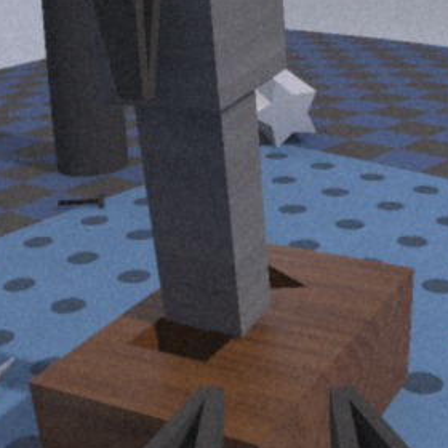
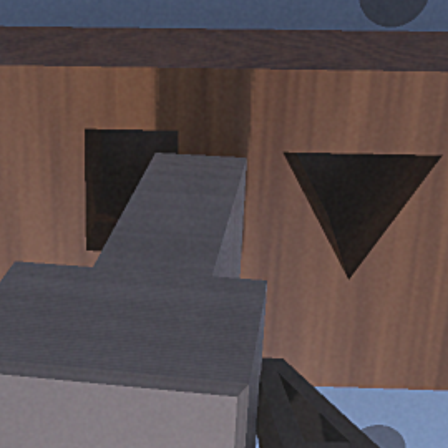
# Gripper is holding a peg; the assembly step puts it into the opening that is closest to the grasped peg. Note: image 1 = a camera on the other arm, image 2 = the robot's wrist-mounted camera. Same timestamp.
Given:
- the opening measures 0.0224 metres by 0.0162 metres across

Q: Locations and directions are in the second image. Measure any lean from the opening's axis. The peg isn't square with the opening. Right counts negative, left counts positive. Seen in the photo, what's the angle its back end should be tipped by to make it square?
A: -7°
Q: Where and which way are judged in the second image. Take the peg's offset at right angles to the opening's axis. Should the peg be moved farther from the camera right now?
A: No
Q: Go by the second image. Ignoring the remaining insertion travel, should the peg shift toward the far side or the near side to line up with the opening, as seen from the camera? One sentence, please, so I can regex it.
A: It should shift toward the near side.
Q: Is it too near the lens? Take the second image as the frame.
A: No
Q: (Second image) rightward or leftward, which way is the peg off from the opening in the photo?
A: rightward
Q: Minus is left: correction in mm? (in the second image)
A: -12.4 mm
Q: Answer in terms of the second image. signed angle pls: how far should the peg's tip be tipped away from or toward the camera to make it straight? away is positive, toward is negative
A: +2°
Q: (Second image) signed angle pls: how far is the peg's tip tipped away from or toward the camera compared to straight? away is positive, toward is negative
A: -2°
